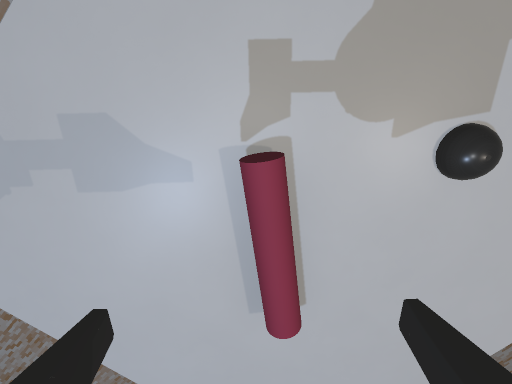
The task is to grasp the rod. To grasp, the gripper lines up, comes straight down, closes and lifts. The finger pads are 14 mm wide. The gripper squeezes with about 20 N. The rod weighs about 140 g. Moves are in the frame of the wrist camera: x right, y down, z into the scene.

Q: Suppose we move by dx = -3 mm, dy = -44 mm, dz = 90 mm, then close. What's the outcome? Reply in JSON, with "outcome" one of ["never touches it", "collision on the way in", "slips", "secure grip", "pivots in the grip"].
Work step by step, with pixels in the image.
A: Open fingertips: (178, 196) and (326, 192)
Their height above the table: 37 mm
Way in: clear.
Between the pads: nothing. They close 3 mm short of it.
Answer: {"outcome": "never touches it"}
